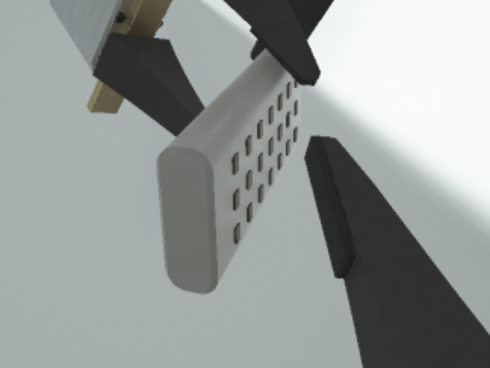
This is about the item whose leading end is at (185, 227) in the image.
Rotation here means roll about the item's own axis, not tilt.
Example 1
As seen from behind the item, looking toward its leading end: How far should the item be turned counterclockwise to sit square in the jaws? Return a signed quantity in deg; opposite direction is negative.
31.8
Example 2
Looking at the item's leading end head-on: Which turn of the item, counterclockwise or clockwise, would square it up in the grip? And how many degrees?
31.8 deg clockwise
